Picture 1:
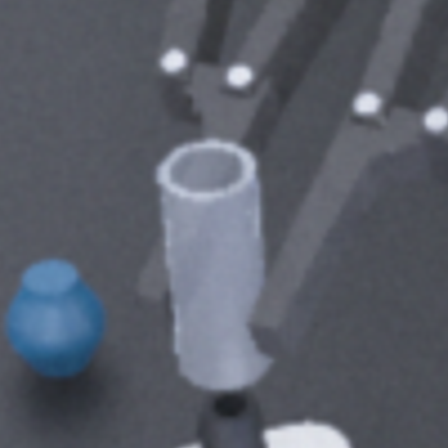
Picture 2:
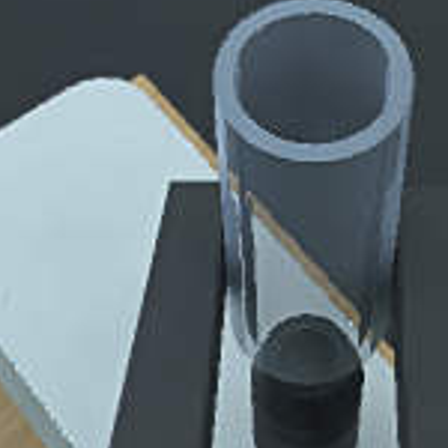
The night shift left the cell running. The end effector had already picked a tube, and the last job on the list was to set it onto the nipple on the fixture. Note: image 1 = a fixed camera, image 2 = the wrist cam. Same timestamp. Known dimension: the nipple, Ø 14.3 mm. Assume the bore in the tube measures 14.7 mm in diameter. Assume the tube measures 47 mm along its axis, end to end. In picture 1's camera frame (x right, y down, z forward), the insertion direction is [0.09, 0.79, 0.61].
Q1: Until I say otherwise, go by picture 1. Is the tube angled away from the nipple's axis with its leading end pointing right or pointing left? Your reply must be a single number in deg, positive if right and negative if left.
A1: 0.0
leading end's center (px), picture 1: (225, 360)
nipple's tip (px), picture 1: (229, 405)
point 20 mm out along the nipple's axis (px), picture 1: (222, 328)
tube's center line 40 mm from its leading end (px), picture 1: (210, 199)
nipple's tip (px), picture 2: (307, 356)
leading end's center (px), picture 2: (308, 310)
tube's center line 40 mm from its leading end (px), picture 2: (312, 119)
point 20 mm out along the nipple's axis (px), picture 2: (309, 278)
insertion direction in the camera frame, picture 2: [-0.02, 0.63, 0.77]
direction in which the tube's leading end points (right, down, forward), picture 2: [-0.02, 0.63, 0.77]
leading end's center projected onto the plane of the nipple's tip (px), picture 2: (307, 354)
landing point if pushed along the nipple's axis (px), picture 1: (229, 406)
